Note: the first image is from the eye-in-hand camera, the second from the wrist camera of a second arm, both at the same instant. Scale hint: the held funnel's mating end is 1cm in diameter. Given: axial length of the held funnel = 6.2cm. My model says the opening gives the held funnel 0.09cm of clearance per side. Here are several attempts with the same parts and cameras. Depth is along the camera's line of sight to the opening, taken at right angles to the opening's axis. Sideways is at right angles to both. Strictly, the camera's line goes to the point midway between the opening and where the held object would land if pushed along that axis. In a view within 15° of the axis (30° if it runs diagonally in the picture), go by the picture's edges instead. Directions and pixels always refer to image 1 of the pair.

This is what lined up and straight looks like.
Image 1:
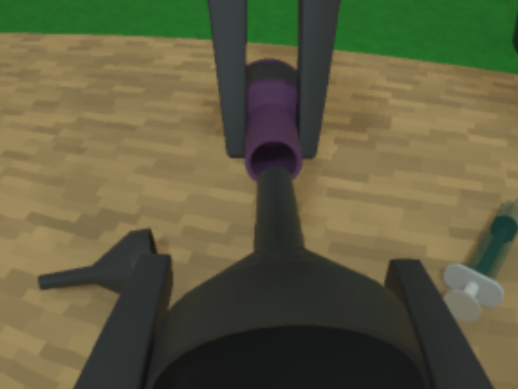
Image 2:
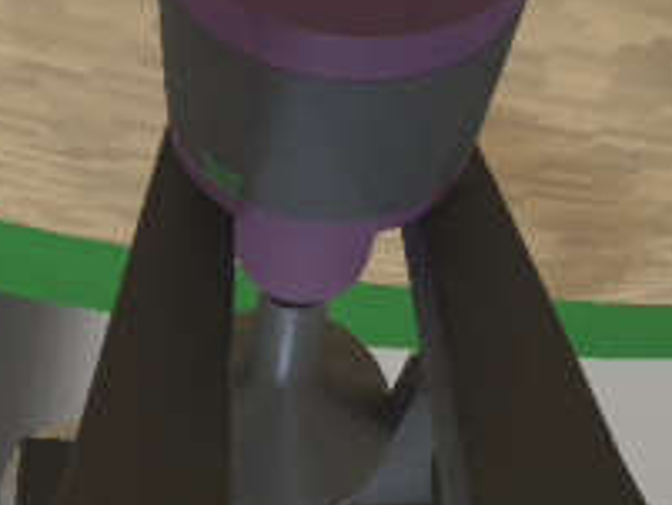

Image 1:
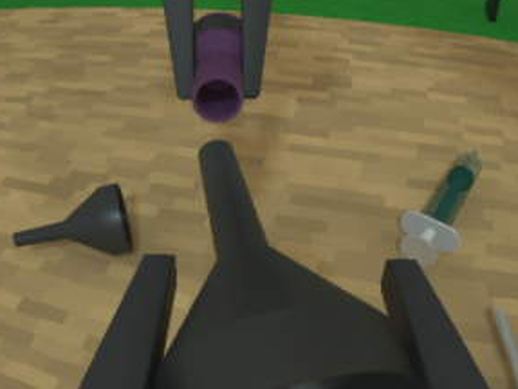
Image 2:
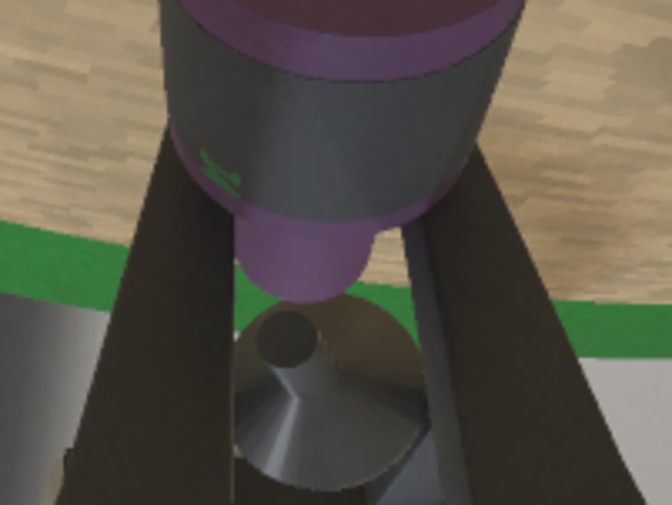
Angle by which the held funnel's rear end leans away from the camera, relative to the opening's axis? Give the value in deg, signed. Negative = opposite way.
10
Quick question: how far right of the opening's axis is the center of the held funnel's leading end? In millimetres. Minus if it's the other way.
0.0
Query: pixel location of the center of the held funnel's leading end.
(215, 153)
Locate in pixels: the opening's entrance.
(217, 99)
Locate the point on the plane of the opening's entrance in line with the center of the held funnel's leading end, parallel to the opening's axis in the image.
(217, 100)
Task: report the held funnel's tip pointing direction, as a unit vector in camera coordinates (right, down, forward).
[-0.20, -0.65, 0.74]

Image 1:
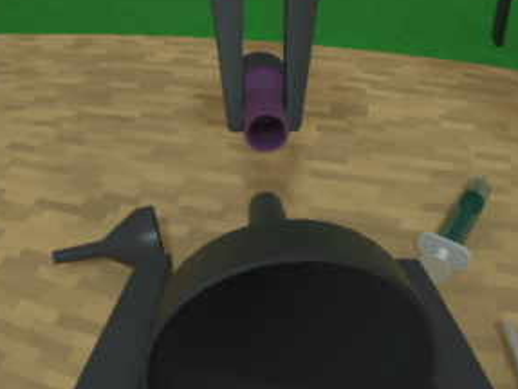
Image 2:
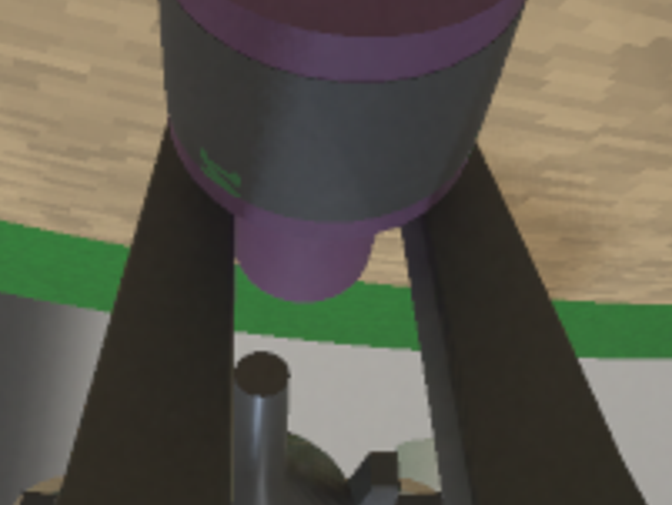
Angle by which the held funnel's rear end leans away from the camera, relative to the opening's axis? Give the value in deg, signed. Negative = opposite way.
-12
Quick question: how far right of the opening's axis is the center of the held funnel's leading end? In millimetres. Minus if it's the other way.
-2.7
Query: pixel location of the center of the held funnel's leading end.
(265, 207)
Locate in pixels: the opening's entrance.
(266, 132)
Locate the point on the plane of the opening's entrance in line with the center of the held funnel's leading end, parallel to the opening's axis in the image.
(257, 132)
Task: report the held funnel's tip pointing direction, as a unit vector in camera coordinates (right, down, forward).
[0.00, -0.27, 0.96]

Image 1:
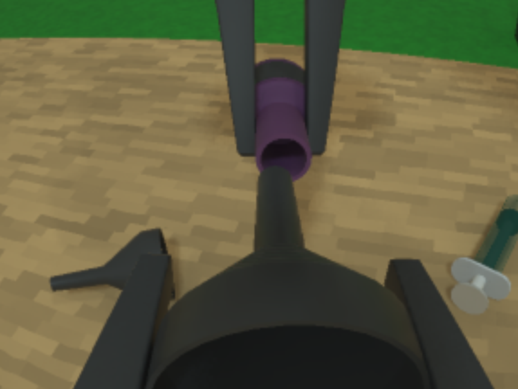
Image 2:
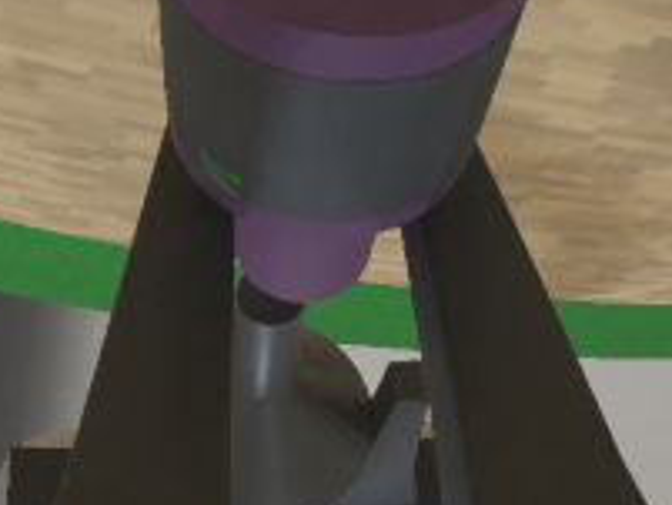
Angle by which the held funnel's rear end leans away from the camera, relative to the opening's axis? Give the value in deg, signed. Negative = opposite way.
0
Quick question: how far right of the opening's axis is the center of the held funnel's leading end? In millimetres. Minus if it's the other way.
-2.6
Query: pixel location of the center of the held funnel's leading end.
(274, 181)
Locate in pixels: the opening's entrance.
(283, 159)
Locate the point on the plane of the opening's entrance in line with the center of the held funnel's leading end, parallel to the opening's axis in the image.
(273, 156)
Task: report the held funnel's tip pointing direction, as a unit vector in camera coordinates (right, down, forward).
[0.03, -0.47, 0.88]

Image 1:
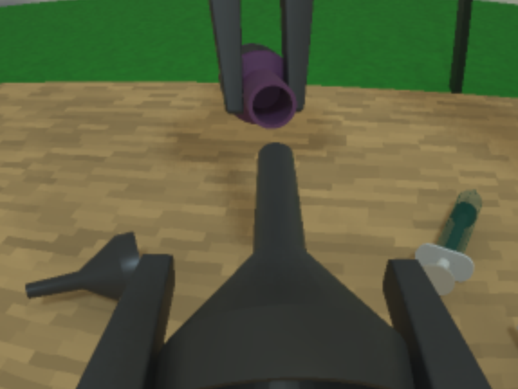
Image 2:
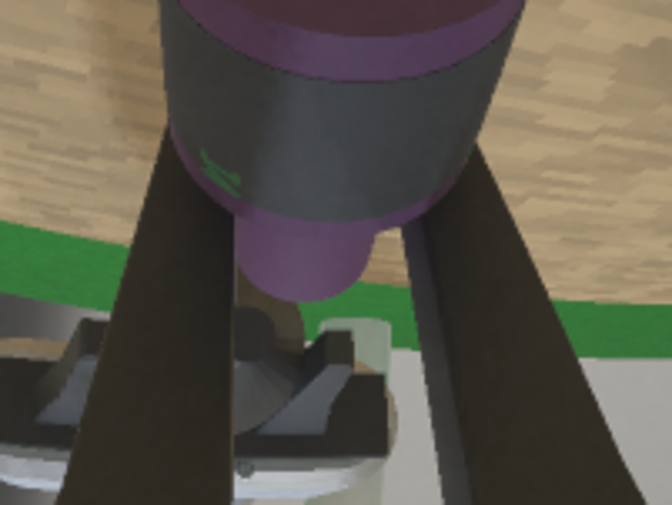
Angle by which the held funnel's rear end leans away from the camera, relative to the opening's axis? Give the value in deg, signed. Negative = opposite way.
14
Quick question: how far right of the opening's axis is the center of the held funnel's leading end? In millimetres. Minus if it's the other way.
-6.0
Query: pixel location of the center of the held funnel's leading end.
(275, 156)
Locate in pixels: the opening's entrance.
(272, 105)
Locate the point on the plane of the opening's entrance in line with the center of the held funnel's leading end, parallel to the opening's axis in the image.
(255, 116)
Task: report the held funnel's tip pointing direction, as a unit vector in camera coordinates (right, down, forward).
[0.03, -0.63, 0.77]

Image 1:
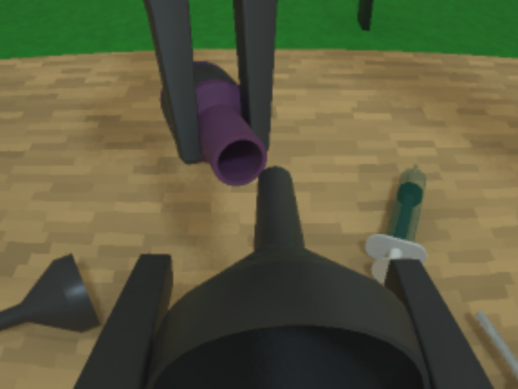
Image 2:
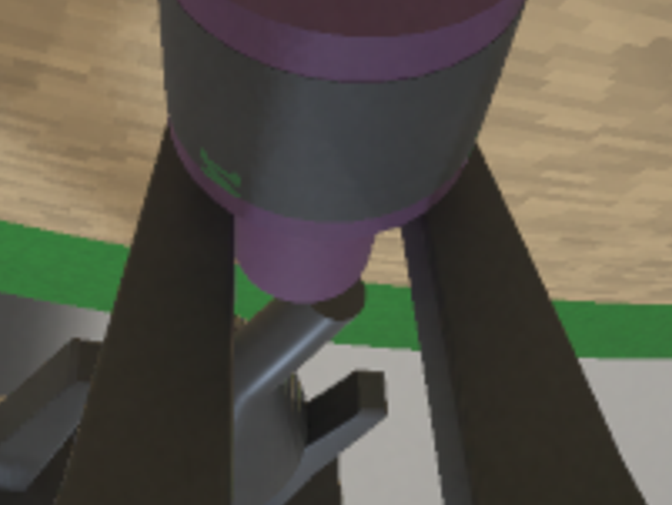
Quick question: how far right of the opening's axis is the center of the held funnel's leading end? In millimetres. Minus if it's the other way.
4.0
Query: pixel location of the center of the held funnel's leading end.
(274, 181)
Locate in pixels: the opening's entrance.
(240, 161)
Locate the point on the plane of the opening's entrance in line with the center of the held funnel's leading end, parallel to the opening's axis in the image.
(257, 158)
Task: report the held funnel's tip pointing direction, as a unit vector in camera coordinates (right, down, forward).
[0.03, -0.47, 0.88]
